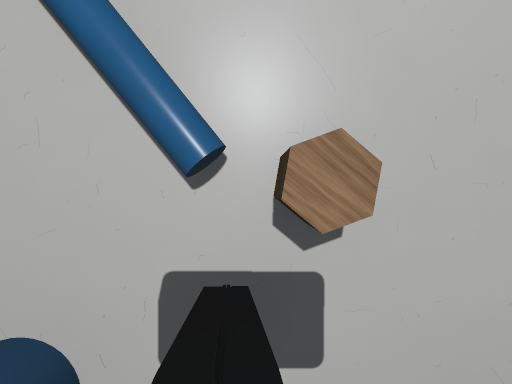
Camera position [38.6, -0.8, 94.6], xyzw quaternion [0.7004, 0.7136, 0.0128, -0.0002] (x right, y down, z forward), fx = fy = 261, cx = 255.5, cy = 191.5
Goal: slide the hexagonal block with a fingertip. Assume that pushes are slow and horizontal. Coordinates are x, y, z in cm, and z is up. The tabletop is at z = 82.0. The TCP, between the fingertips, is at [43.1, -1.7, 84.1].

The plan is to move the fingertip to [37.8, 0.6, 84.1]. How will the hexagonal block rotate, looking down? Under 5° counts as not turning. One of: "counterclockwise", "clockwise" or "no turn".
clockwise

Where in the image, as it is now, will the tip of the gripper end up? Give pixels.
[286, 166]

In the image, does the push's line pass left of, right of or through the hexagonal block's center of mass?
Left of it

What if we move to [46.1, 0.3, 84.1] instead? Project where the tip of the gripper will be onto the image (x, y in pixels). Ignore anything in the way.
[274, 370]

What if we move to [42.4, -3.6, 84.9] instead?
[173, 287]
